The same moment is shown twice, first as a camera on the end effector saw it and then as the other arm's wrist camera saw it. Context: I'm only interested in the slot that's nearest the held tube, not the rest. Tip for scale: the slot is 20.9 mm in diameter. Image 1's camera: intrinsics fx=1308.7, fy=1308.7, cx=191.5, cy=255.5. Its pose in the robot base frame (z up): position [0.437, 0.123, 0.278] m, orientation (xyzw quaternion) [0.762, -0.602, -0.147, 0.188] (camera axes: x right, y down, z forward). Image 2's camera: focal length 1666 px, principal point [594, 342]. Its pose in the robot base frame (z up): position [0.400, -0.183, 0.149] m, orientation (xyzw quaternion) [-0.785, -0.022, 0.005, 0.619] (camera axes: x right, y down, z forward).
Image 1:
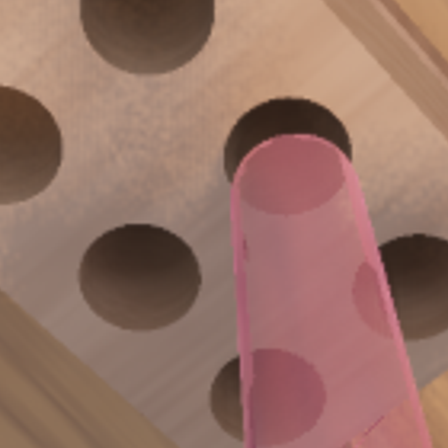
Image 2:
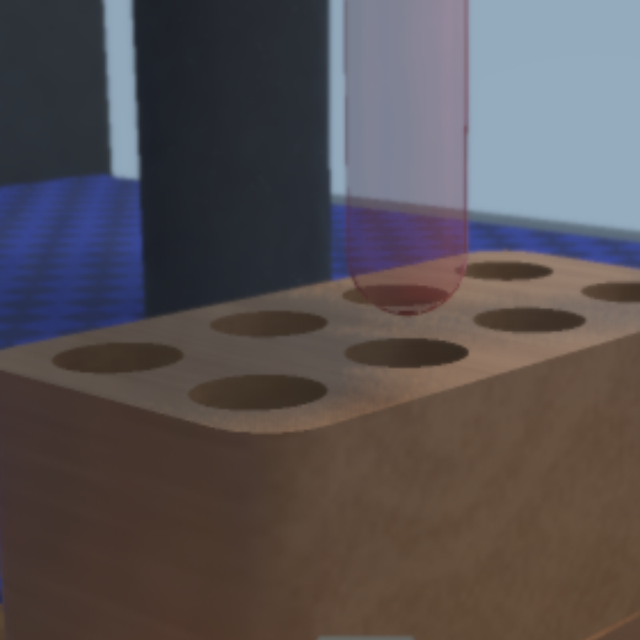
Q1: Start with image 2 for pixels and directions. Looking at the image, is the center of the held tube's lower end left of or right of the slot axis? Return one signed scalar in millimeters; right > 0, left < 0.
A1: 0.2
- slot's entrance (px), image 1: [287, 157]
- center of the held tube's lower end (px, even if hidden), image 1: [291, 173]
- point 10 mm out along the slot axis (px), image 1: [291, 182]
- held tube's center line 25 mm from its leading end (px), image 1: [303, 244]
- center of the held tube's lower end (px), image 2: [407, 313]
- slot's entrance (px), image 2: [406, 352]
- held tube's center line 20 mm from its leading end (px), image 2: [407, 194]
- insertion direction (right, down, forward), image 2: [-0.02, 0.97, 0.23]
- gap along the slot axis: 6.7 mm
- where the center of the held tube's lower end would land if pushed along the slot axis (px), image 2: [407, 352]
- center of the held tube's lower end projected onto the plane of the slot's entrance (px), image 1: [288, 156]

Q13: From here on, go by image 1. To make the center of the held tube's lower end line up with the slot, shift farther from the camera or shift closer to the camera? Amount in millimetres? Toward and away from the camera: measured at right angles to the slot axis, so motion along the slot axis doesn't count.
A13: 0.2 mm farther

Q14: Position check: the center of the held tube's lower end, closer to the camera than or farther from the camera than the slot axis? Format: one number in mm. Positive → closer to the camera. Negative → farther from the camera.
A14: 0.2

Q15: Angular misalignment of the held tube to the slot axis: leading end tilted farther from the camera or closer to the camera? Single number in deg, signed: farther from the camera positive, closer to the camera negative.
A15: 0
